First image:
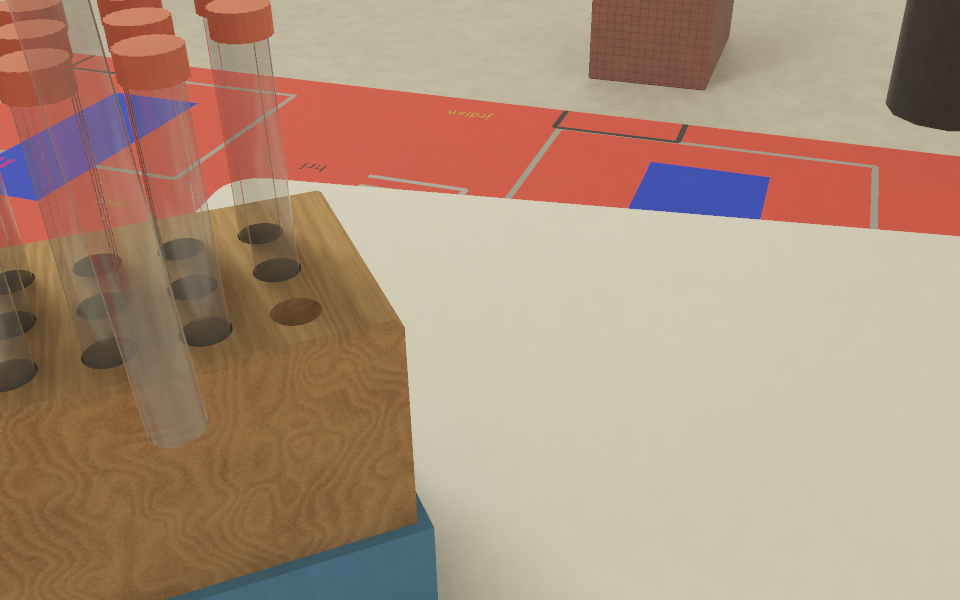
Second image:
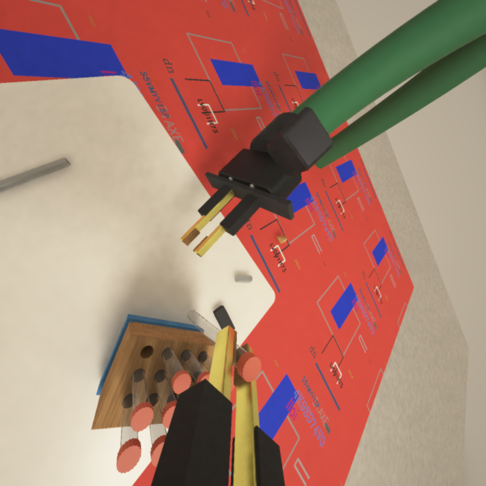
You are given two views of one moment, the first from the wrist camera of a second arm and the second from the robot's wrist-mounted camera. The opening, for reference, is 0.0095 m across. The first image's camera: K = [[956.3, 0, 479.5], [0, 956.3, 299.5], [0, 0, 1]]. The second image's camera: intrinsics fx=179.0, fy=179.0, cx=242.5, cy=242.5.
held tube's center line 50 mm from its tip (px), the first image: (77, 95)
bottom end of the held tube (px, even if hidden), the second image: (191, 314)
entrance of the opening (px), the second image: (147, 352)
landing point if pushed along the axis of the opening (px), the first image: (186, 464)
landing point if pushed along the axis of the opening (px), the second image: (189, 313)
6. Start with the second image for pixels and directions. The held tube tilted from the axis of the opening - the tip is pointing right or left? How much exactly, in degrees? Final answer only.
left, 1 degree
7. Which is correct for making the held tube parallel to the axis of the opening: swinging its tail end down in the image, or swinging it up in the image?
up
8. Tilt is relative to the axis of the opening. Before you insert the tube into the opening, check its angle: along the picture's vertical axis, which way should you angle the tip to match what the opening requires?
Down
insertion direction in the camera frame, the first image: [0.01, 0.84, 0.54]
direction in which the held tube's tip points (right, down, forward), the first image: [0.09, 0.87, 0.48]
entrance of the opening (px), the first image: (296, 311)
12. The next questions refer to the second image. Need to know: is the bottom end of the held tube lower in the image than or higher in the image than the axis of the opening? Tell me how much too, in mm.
higher, 27 mm
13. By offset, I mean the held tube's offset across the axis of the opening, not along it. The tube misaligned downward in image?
No
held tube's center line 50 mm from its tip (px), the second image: (213, 334)
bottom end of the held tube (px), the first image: (179, 431)
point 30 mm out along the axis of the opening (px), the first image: (275, 162)
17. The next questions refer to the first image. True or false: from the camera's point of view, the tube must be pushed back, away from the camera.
True
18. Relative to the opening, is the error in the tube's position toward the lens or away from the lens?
Toward the lens
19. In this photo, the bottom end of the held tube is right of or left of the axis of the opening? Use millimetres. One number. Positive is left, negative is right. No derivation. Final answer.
22
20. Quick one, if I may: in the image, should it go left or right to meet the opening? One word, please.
right
